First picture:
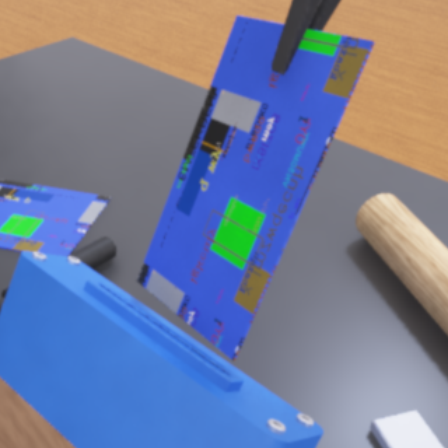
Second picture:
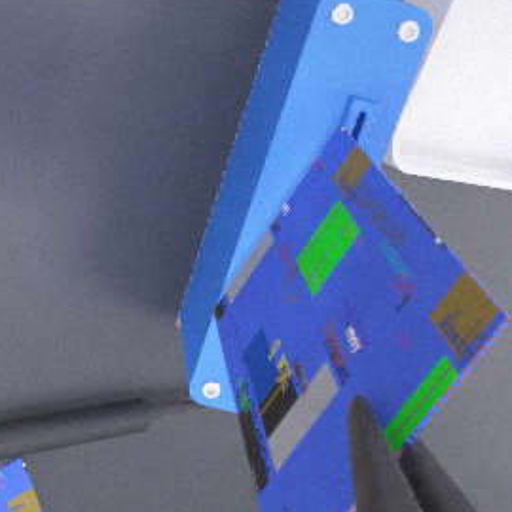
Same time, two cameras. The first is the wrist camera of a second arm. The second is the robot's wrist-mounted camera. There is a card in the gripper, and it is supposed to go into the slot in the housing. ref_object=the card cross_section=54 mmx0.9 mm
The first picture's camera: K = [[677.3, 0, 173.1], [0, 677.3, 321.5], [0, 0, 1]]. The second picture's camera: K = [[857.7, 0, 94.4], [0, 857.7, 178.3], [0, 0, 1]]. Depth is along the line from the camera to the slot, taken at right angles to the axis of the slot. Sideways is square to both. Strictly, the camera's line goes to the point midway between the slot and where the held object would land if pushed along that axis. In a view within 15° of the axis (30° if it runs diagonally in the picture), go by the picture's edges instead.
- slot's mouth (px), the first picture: (160, 326)
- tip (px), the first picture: (181, 317)
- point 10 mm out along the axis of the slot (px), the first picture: (173, 294)
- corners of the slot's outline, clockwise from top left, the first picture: (99, 284), (103, 285), (230, 373), (227, 373)
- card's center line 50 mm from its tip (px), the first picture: (245, 157)
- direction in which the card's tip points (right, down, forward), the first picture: [-0.36, 0.89, 0.28]
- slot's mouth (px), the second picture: (323, 221)
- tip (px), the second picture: (274, 222)
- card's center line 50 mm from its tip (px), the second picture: (326, 333)
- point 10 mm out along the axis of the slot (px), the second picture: (333, 238)
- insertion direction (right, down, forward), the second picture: [0.03, -0.33, 0.94]
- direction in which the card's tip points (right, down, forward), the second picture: [0.01, -0.35, 0.94]
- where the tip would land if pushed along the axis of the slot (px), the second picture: (273, 219)
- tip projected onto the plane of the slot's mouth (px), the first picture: (178, 322)

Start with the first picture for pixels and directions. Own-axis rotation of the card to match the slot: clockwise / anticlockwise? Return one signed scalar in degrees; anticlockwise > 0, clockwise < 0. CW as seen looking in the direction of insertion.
14

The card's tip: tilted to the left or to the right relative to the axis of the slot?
right

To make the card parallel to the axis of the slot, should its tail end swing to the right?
yes

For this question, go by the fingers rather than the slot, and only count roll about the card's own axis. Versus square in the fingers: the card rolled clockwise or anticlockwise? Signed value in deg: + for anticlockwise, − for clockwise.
-14

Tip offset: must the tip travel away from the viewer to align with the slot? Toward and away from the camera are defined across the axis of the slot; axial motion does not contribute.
no

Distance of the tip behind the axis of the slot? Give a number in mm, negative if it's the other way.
11

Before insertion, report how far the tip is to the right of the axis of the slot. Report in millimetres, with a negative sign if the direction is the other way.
5

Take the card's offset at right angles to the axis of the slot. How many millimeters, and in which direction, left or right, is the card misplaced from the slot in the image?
5 mm, right

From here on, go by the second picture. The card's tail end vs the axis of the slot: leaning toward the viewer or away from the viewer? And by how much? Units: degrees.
away, 2 deg
